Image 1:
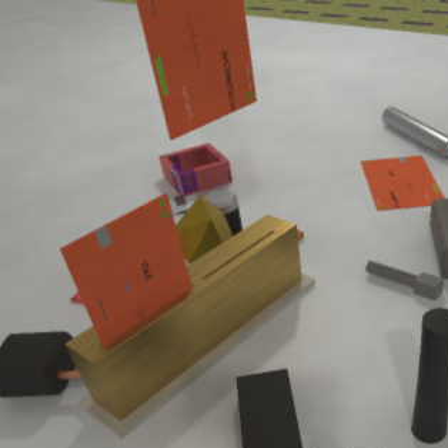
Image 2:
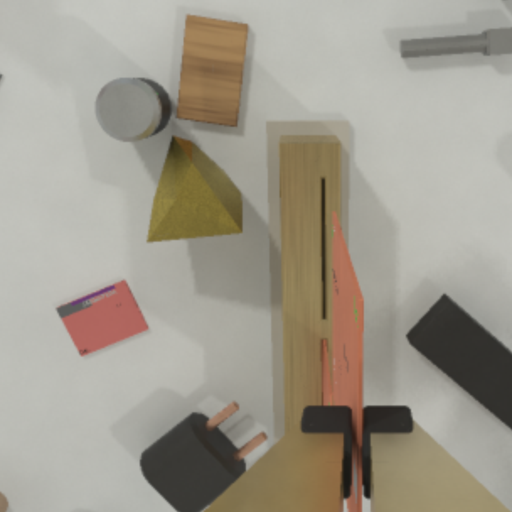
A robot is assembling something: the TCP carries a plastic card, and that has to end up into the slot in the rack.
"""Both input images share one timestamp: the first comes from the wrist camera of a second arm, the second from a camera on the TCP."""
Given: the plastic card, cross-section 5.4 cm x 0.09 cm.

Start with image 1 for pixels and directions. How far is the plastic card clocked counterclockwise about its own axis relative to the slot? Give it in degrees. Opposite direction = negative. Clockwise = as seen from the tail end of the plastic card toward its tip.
0
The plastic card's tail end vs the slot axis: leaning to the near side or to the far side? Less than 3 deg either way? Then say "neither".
neither
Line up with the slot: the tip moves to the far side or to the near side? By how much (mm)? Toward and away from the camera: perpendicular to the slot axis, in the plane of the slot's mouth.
0.2 mm to the near side
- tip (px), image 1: (216, 119)
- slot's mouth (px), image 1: (240, 253)
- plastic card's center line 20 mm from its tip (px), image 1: (207, 73)
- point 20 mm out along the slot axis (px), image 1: (234, 220)
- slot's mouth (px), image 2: (323, 250)
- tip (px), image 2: (334, 305)
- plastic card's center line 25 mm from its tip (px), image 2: (339, 334)
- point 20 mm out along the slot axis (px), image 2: (326, 263)
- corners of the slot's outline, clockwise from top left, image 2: (321, 180), (325, 180), (326, 317), (322, 317)
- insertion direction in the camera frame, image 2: [-0.08, -0.23, 0.97]
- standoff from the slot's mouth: 72.2 mm
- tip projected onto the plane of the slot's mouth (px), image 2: (323, 249)
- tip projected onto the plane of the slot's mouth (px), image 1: (240, 253)
